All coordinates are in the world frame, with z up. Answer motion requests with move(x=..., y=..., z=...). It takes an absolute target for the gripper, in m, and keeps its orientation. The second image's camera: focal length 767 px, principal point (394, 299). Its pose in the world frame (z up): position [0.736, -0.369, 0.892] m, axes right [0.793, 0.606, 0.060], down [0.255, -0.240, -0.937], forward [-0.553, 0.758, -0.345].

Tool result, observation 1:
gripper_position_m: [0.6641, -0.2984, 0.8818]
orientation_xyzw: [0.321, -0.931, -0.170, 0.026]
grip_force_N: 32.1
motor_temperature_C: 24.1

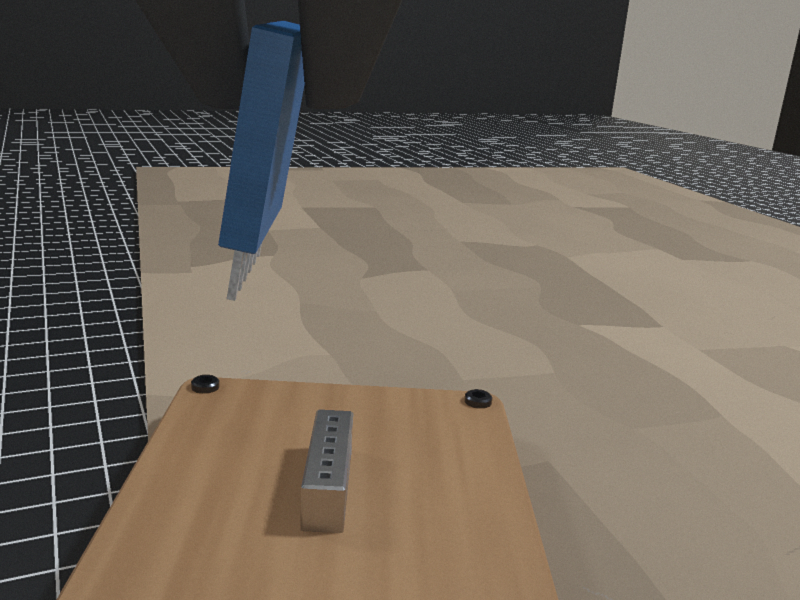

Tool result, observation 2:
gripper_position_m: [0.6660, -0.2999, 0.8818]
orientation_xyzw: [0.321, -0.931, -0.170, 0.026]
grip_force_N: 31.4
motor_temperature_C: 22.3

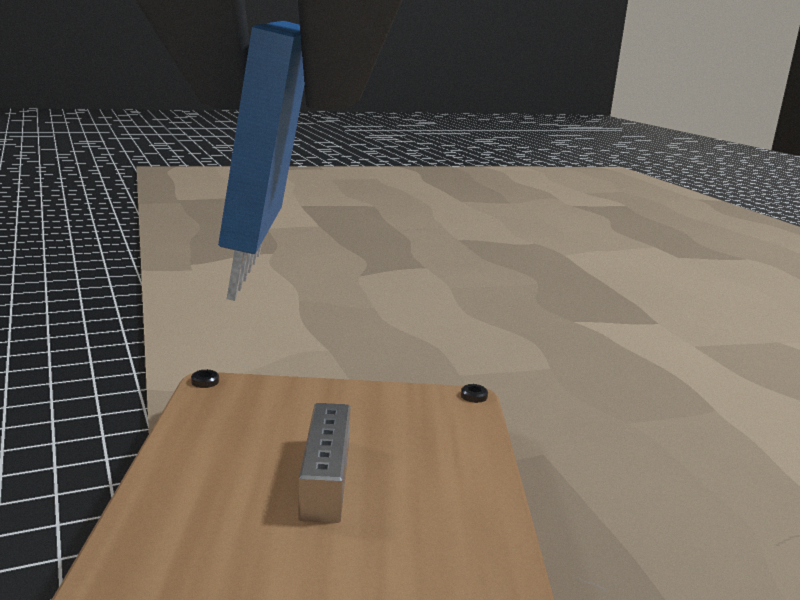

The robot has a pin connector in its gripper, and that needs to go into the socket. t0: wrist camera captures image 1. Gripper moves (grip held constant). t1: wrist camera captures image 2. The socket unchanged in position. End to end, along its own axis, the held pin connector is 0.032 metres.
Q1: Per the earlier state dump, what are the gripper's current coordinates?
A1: [0.6660, -0.2999, 0.8818]
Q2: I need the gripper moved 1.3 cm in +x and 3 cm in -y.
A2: move(x=0.6790, y=-0.3299, z=0.8818)
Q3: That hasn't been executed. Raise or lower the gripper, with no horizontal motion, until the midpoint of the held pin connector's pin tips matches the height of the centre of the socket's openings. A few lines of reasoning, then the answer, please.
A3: Now at [0.6660, -0.2999, 0.8818]
Move by [0.0000, 0.0000, -0.0321]
x: 0.6660 + 0.0000 = 0.6660
y: -0.2999 + 0.0000 = -0.2999
z: 0.8818 - 0.0321 = 0.8497
Final answer: move(x=0.6660, y=-0.2999, z=0.8497)
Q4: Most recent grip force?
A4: 31.4 N
